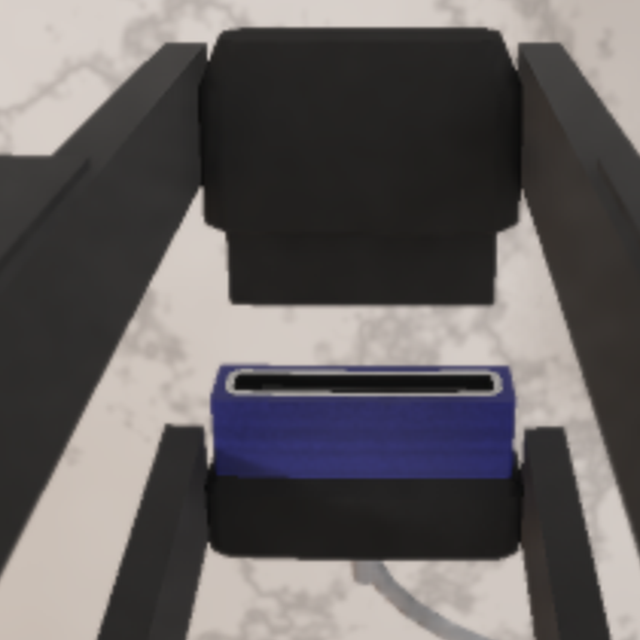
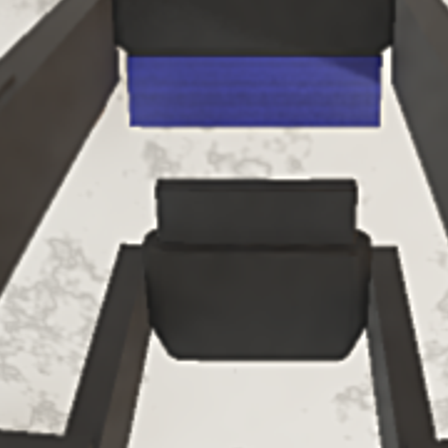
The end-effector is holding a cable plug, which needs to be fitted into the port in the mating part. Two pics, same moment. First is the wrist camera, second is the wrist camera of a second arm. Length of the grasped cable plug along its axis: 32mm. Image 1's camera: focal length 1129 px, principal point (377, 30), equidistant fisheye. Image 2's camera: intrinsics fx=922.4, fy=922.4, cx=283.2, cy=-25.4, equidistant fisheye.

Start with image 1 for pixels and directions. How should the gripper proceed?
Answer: It's lined up and straight, so slide it straight in.
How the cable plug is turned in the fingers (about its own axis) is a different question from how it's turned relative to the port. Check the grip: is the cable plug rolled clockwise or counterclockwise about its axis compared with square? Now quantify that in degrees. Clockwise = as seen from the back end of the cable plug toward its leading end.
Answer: 0°
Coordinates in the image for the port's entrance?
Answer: (363, 384)
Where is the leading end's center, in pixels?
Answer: (362, 300)
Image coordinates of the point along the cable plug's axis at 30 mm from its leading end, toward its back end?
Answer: (359, 48)
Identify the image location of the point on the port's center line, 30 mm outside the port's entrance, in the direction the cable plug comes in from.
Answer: (360, 147)
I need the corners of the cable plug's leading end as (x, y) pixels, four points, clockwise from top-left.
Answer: (233, 291), (492, 292), (495, 307), (228, 305)
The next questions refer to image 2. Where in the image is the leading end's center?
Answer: (256, 183)
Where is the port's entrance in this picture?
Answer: (255, 115)
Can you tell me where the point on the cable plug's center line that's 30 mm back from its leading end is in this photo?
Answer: (258, 340)
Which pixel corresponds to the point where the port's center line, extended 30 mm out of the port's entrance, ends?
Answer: (257, 284)
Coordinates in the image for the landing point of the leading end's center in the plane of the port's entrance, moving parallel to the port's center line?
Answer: (255, 116)
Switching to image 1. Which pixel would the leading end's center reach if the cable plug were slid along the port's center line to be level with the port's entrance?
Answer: (363, 384)
